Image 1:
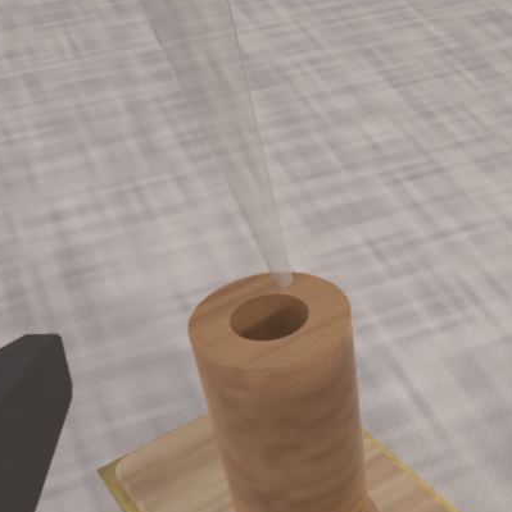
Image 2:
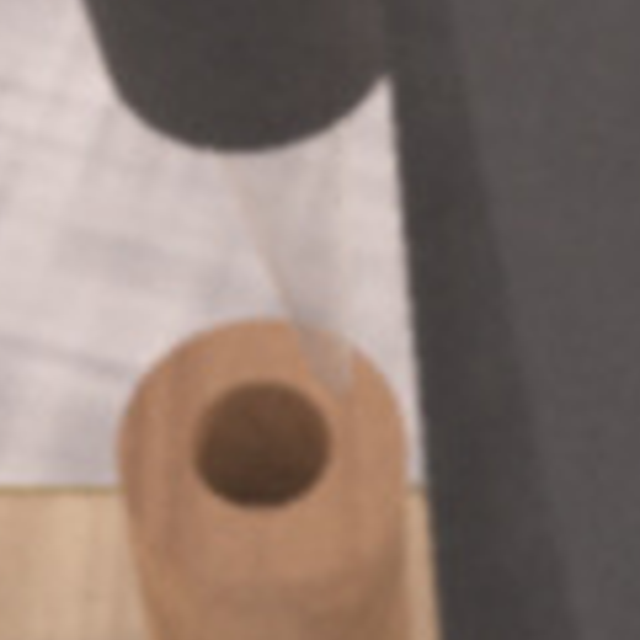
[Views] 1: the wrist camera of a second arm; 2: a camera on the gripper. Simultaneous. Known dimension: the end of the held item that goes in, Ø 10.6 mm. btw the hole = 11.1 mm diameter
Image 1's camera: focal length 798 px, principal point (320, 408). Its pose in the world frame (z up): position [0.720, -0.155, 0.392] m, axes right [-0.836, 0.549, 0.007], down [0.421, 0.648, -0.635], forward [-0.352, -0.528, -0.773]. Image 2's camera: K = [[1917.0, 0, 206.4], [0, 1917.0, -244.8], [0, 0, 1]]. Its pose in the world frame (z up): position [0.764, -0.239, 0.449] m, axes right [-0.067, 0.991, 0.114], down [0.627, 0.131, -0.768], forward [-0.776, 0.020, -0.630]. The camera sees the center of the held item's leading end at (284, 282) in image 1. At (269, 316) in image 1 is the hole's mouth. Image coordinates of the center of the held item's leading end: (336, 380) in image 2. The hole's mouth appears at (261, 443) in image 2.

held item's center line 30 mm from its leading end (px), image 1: (200, 43)
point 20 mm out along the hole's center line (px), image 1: (245, 183)
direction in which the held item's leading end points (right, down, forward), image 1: [0.26, 0.71, 0.65]
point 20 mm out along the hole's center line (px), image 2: (246, 289)
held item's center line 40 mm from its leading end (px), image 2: (265, 85)
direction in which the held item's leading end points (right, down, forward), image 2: [0.16, 0.68, 0.72]
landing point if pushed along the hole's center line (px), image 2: (339, 443)
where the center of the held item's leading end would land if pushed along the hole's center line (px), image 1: (292, 336)
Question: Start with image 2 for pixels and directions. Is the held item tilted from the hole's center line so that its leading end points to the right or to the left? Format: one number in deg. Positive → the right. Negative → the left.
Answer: 5.2
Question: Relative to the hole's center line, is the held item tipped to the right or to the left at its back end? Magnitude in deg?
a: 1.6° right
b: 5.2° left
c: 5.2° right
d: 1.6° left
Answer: b
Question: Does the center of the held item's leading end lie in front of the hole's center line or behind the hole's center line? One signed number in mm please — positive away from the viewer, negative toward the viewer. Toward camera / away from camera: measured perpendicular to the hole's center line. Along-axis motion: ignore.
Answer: 0
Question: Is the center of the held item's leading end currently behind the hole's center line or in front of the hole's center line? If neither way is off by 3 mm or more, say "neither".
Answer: neither
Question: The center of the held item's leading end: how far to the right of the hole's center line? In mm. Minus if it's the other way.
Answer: 6
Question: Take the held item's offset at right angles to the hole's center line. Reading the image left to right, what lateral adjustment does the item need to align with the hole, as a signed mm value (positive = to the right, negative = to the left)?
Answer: -6 mm
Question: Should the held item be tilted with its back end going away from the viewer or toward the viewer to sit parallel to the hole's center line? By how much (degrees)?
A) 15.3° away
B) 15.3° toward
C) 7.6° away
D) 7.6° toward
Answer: C
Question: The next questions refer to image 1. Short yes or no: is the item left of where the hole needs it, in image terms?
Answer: No
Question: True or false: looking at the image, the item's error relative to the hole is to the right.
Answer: True
